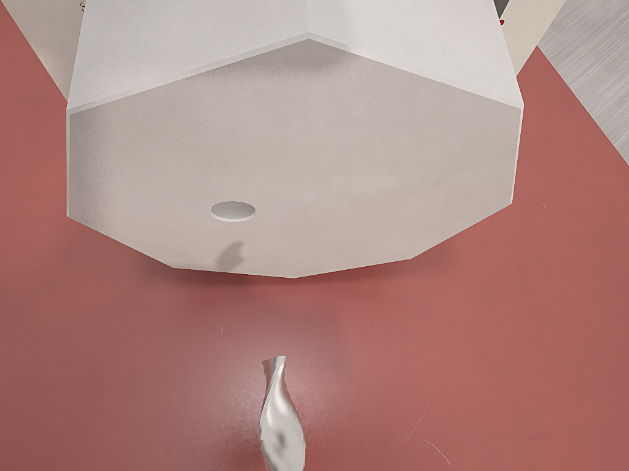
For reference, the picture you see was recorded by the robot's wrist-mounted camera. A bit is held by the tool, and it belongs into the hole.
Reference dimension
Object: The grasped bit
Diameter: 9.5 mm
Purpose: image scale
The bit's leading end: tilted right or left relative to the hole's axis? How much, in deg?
5° left
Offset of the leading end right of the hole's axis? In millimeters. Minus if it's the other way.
9.6
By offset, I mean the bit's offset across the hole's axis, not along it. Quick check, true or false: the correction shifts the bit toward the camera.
False
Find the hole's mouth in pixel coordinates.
(233, 212)
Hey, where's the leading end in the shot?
(273, 359)
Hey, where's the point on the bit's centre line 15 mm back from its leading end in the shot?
(281, 433)
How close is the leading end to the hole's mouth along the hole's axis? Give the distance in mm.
43.5 mm
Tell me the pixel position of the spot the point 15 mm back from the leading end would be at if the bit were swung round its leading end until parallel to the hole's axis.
(275, 433)
